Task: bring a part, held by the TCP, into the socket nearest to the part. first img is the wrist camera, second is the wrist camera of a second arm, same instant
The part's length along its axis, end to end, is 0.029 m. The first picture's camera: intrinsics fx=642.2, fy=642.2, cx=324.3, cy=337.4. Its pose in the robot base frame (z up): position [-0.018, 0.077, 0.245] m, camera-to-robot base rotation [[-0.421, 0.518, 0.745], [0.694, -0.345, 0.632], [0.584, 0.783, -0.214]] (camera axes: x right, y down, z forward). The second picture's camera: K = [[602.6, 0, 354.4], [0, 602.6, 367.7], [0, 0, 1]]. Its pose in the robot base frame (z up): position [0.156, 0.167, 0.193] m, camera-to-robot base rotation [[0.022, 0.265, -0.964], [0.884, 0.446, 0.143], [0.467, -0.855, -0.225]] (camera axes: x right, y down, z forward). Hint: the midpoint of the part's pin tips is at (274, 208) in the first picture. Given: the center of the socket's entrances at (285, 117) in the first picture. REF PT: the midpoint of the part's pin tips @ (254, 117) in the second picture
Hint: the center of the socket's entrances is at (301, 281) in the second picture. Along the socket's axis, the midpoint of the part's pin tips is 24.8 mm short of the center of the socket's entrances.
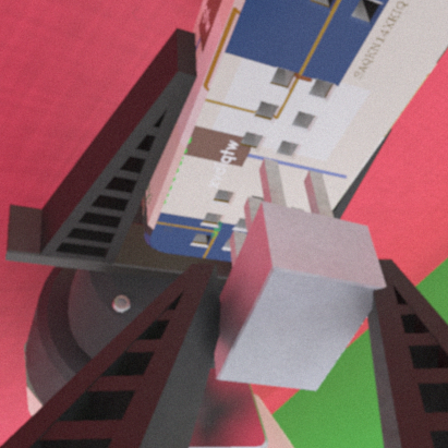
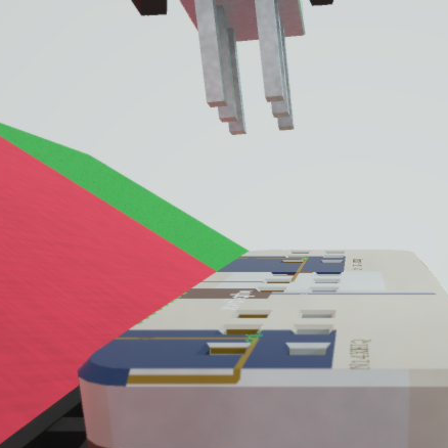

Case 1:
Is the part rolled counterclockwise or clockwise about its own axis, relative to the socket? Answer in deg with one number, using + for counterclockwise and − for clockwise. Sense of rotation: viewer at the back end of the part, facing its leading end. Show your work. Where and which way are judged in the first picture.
Across its leading end, its midline runs from (245, 201) to (301, 214)
Matched to the socket, that would run from (245, 201) to (301, 215)
So it's rolled about 1° counterclockwise
Answer: 1

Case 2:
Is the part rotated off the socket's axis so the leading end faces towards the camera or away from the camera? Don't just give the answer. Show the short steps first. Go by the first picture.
If it were straight, the part would be seen about 51° from end-on
It's seen about 40° from end-on
Its back end leans 51 - 40 = 11° towards the camera, so its leading end points away from the camera
Answer: Away

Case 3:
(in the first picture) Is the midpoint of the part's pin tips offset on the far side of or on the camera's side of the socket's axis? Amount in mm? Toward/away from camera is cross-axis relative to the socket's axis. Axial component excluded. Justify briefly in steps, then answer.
The first picture: leading end at (274, 208), socket at (285, 117)
The second picture: leading end at (254, 117), socket at (301, 281)
Let g be the gap along the axis, d the offset away from the first picture's camera, and s the offset to the right in the first picture
s ≈ -5.3 mm
In the first picture it looks 14.2 mm out along the axis: 0.69 g + 0.73 d + 0.02 s = 14.2
In the second picture it looks 24.7 mm out along the axis: 0.99 g - 0.14 d + 0.07 s = 24.7
Solving: g = 24.8 mm, d = -3.8 mm
Answer: 3.8 mm to the camera's side

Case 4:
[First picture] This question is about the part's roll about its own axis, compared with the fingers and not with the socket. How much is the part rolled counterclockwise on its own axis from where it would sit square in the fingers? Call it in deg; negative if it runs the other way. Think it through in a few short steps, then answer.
Across its leading end, its midline runs from (245, 201) to (301, 214)
Square in the fingers, that would run from (244, 212) to (303, 204)
So it's rolled about 25° clockwise
Answer: -25
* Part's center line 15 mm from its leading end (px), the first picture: (285, 268)
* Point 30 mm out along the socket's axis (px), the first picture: (311, 238)
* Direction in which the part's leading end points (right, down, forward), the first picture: [-0.17, -0.77, 0.61]
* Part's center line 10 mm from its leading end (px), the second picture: (247, 47)
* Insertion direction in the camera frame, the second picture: [0.00, 0.95, 0.30]
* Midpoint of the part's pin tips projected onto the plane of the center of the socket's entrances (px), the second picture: (262, 280)
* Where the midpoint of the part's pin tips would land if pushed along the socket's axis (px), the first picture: (255, 107)

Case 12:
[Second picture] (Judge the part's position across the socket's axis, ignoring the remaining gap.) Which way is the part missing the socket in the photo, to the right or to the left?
It's missing it to the left.
